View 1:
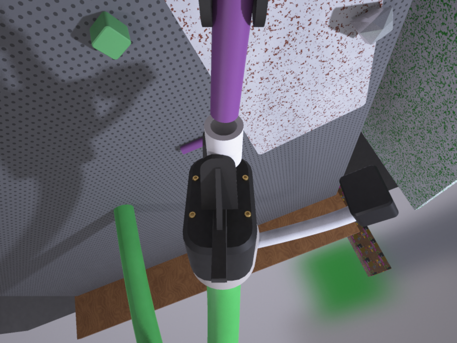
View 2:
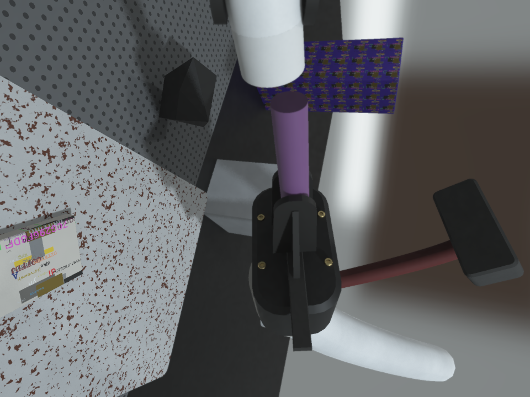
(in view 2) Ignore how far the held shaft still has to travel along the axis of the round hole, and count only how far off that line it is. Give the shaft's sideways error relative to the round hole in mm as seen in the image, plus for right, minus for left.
+5 mm
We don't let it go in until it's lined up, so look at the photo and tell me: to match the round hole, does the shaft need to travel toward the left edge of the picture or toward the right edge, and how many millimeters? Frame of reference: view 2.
Toward the left edge, 5 mm
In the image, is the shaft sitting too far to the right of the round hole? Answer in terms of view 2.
Yes
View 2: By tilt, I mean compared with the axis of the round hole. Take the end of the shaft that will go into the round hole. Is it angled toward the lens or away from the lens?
Away from the lens
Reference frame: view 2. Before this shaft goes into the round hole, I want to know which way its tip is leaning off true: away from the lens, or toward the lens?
Away from the lens
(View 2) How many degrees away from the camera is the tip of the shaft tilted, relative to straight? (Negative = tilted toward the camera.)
4°
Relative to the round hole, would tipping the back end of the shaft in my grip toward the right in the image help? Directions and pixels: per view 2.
Yes
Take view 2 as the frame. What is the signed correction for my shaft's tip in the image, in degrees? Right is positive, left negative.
-2°
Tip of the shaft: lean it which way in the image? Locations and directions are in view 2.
Left
